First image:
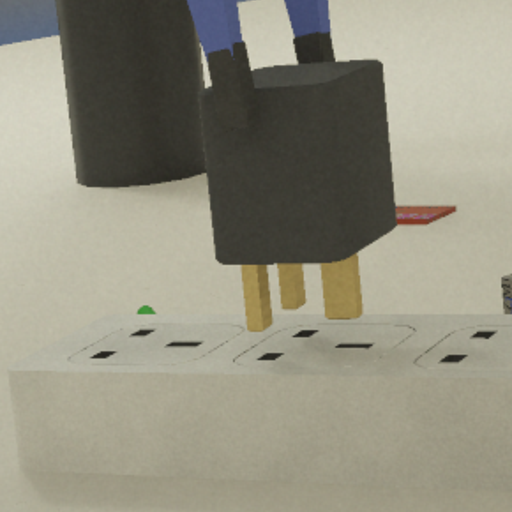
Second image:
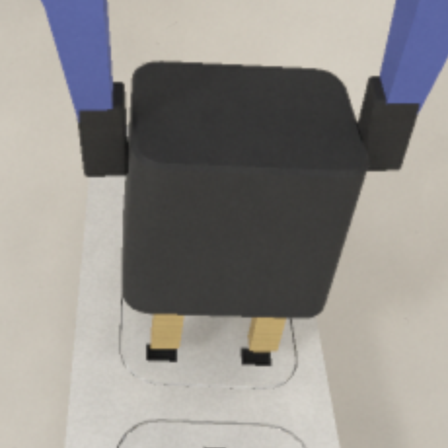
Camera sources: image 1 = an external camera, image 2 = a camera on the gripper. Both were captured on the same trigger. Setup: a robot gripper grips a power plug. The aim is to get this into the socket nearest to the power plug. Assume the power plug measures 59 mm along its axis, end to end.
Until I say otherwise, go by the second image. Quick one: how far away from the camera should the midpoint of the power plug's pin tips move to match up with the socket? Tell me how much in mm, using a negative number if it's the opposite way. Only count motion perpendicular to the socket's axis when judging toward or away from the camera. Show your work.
The second image: tip at [210, 310], socket at [207, 321]
The first image: tip at [314, 317], socket at [325, 345]
Let g be the gap along the axis, d the offset away from the second image's camera, and s the offset to the right in the second image
s ≈ 0.4 mm
In the second image it looks 2.8 mm out along the axis: 0.63 g + 0.78 d = 2.8
In the first image it looks 6.8 mm out along the axis: 0.97 g - 0.13 d - 0.2 s = 6.8
Solving: g = 6.8 mm, d = -1.9 mm
Answer: 1.9

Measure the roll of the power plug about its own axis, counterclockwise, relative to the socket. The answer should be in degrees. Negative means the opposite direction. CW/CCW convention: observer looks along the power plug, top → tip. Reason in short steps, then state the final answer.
Across its tip, its midline runs from [150, 308] to [270, 312]
Matched to the socket, that would run from [150, 307] to [270, 313]
So it's rolled about 1° counterclockwise
Answer: 1

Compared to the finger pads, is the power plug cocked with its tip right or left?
Left

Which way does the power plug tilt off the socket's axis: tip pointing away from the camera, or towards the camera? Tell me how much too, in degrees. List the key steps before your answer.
Tip at [210, 310]
50 mm back along its center line: [239, 147]
If it were straight, that would be at [240, 147]
The difference has a component of 0.1 px towards the camera
At about 3.24 px/mm, that's 0.1 / 3.24 = 0.0 mm
Its top leans asin(0.0 / 50) = 0° that way
Answer: 0°
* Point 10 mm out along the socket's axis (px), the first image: [321, 304]
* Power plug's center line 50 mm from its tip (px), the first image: [294, 111]
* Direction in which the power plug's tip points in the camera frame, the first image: [0.13, 0.97, 0.19]
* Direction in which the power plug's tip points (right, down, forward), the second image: [-0.07, 0.77, 0.64]
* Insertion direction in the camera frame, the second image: [-0.08, 0.77, 0.64]
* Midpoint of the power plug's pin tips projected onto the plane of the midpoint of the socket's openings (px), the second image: [207, 328]
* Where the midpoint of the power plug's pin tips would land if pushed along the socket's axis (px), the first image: [317, 345]

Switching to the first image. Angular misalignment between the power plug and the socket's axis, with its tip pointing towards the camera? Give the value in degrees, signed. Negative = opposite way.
0
